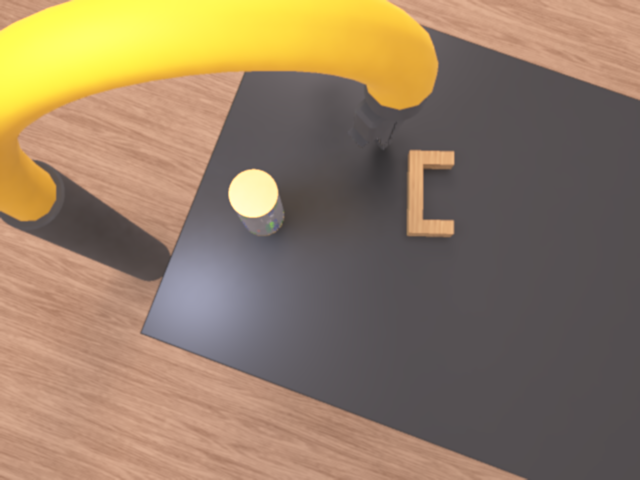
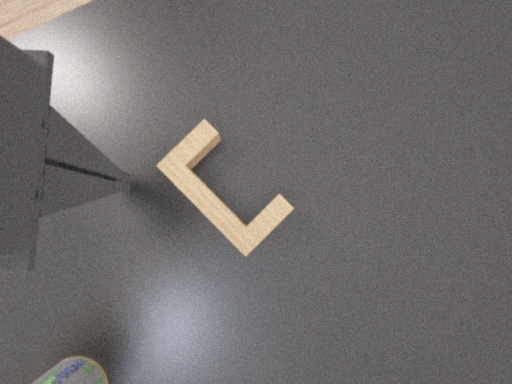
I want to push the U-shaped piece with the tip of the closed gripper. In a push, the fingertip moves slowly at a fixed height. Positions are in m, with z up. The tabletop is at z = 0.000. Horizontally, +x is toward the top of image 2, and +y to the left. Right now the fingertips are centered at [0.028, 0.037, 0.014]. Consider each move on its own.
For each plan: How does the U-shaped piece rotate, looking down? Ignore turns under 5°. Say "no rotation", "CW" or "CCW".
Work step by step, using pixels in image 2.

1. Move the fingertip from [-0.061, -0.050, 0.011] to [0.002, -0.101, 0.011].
Center of mass: [219, 194]
Path: [221, 289] to [281, 214]
Looking along the push, its line passes 0.051 m right of the center of mass.
Pushing on the right turns it counterclockwise.
Answer: CCW

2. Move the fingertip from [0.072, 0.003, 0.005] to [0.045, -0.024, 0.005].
Center of mass: [219, 194]
Path: [162, 134] to [193, 165]
Looking along the push, its line passes 0.001 m left of the center of mass.
That leaves almost no lever to turn it.
Answer: no rotation

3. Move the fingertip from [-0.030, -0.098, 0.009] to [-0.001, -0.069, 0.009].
Center of mass: [219, 194]
Path: [278, 252] to [244, 217]
Looking along the push, its line passes 0.001 m right of the center of mass.
That leaves almost no lever to turn it.
Answer: no rotation

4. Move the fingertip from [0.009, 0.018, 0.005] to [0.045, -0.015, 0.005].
Center of mass: [219, 194]
Path: [144, 205] to [183, 164]
Looking along the push, its line passes 0.042 m left of the center of mass.
Pushing on the left turns it clockwise.
Answer: CW

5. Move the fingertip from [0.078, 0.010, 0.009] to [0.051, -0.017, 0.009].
Center of mass: [219, 194]
Path: [154, 126] to [184, 157]
Looking along the push, its line passes 0.001 m left of the center of mass.
That leaves almost no lever to turn it.
Answer: no rotation
